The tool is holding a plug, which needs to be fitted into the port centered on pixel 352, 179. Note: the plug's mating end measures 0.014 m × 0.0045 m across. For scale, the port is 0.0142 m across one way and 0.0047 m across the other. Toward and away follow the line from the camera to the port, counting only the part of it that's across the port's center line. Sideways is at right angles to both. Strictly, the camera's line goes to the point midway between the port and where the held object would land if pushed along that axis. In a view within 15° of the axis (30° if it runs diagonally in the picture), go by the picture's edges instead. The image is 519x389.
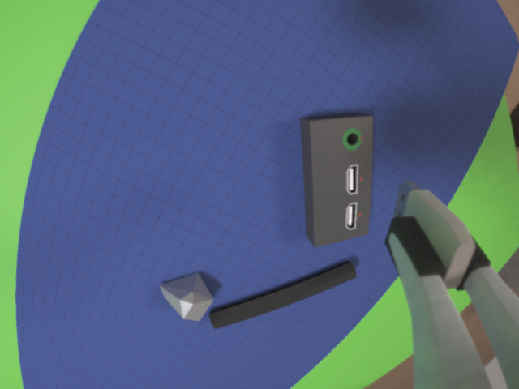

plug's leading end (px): (401, 200)
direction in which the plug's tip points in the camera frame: [0.03, -0.41, 0.91]
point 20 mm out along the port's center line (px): (373, 194)
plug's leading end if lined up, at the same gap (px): (417, 225)
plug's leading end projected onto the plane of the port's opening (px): (335, 160)
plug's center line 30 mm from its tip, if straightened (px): (469, 246)
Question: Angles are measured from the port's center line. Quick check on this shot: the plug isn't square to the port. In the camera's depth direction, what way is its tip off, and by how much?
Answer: Away from the camera, 10°
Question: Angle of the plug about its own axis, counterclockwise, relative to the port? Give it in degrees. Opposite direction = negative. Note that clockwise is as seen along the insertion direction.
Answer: -5
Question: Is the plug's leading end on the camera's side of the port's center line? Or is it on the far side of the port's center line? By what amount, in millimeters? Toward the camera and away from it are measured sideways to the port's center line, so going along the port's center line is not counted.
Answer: camera's side, 14 mm
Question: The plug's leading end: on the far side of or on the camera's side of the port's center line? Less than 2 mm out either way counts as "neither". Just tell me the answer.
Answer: camera's side
